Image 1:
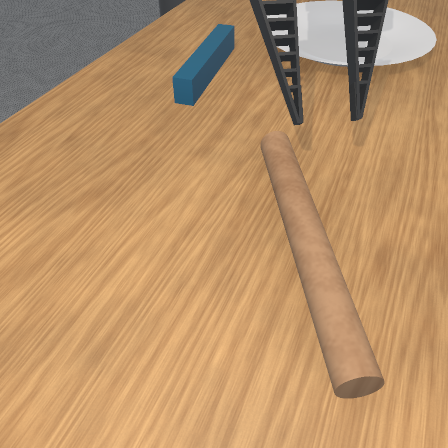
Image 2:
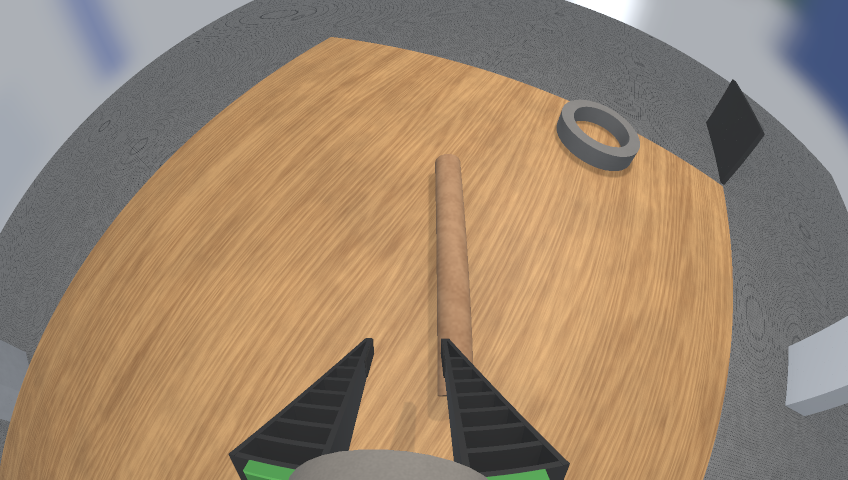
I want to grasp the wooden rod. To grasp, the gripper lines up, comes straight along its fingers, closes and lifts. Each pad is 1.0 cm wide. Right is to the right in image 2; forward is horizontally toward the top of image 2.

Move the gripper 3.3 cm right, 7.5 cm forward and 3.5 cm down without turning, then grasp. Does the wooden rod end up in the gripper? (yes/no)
yes

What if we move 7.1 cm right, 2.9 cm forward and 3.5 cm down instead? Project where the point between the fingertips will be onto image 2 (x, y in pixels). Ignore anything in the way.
(507, 315)

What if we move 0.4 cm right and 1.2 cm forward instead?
(414, 327)
